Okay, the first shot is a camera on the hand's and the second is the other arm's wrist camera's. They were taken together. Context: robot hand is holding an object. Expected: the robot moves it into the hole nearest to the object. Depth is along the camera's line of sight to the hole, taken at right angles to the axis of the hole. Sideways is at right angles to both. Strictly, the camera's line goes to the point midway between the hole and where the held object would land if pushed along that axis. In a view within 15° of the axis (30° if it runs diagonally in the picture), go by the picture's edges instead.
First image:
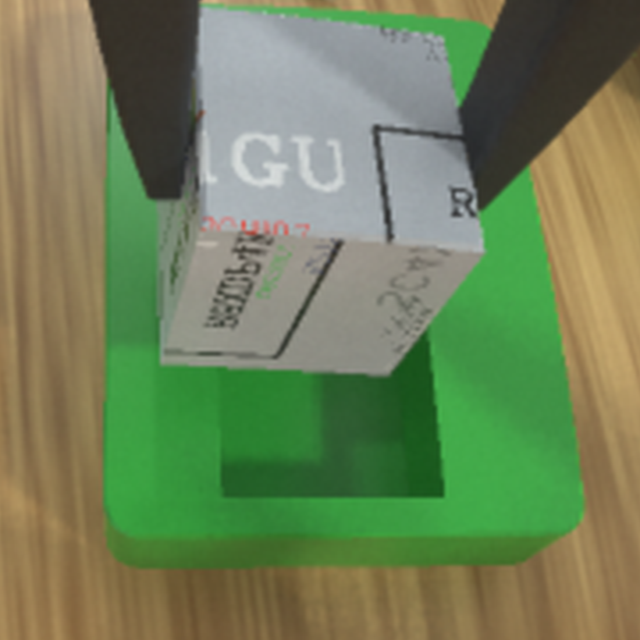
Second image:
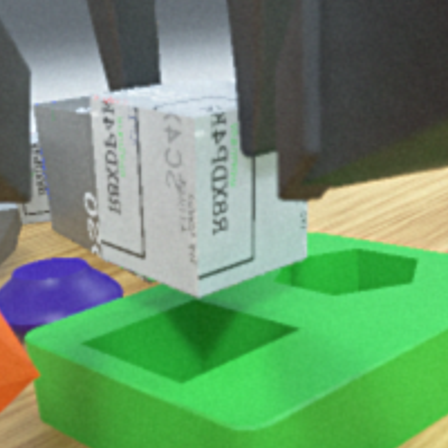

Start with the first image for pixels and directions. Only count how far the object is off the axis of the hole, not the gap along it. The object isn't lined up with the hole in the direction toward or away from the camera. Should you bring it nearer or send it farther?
Nearer

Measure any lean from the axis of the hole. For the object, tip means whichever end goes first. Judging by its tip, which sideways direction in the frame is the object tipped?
Left

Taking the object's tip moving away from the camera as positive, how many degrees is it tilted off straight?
-3°
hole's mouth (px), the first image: [328, 390]
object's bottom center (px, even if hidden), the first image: [269, 268]
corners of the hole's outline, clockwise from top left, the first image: [214, 289], [423, 294], [445, 497], [221, 497]
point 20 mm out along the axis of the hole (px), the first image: [351, 343]
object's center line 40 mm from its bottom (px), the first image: [330, 129]
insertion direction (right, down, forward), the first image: [0.00, 0.28, 0.96]
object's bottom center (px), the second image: [203, 260]
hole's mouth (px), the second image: [189, 336]
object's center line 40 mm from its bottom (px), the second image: [200, 105]
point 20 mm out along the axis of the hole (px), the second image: [181, 258]
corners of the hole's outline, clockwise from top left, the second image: [79, 343], [195, 298], [301, 328], [181, 384]
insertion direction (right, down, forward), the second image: [0.10, 0.92, 0.38]
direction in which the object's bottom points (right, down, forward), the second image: [0.03, 0.90, 0.43]
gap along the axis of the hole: 13.3 mm
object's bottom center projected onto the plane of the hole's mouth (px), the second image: [207, 307]
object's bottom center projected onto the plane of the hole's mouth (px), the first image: [259, 303]
